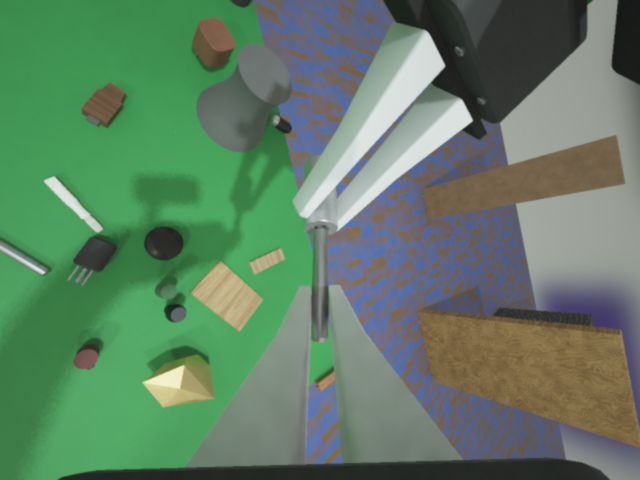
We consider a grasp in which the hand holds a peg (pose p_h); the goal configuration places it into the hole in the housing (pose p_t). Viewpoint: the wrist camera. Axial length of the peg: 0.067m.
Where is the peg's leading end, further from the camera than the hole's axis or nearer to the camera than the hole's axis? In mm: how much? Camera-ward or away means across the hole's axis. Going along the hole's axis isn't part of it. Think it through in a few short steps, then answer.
Tip at (321, 229), hole at (320, 229)
Gap along the axis ≈ 1.7 mm
Pushed straight in, it lands at (320, 227)
Its miss has a component of 1.7 px nearer to the camera
Scale that way ≈ 0.71 px/mm
Offset = 1.7 / 0.71 = 2.4 mm
=> 2.4 mm nearer

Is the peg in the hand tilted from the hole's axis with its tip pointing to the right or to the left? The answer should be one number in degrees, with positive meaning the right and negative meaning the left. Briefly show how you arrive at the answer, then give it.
Tip at (321, 229)
50 mm back along its center line: (319, 309)
If it were straight, that would be at (323, 310)
The difference has a component of 3.2 px to the left
At about 1.81 px/mm, that's 3.2 / 1.81 = 1.8 mm
Its rear end leans asin(1.8 / 50) = 2° that way, so its tip points to the right
=> 2

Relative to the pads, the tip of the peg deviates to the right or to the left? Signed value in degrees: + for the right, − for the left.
2
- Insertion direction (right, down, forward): [-0.02, -0.91, 0.41]
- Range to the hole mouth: 16.7 cm
